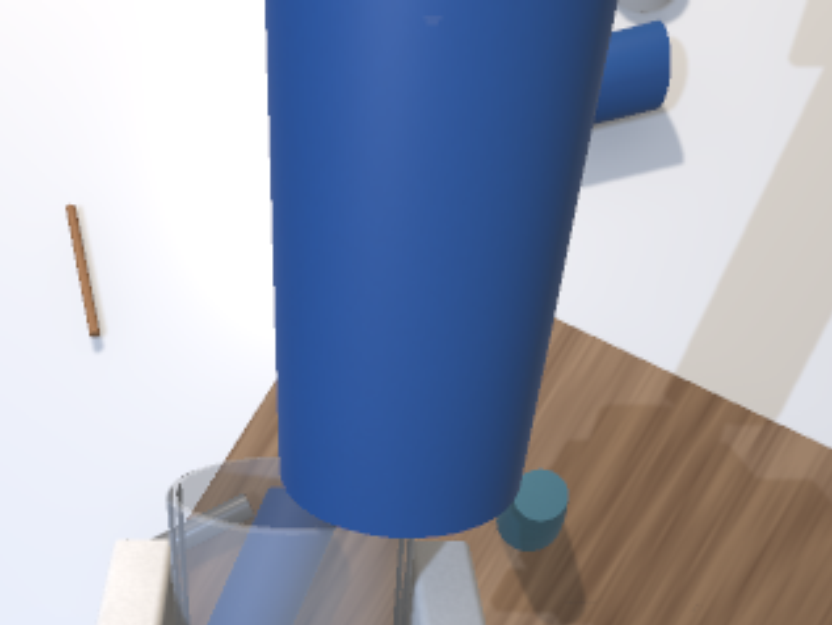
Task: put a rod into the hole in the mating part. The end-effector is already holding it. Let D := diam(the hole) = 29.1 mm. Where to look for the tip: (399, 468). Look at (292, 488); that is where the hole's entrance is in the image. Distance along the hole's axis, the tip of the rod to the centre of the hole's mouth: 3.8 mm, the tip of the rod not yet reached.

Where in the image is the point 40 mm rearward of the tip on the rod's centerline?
(432, 64)

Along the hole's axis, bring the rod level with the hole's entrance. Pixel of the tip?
(397, 499)

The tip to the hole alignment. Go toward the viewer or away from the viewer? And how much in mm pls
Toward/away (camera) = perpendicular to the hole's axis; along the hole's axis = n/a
away, 3.3 mm

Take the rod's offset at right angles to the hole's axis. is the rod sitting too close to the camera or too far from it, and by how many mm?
too close to the camera, 3.3 mm

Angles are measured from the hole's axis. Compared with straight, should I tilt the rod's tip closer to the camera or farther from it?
Closer to the camera.

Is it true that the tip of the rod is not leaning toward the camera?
Yes
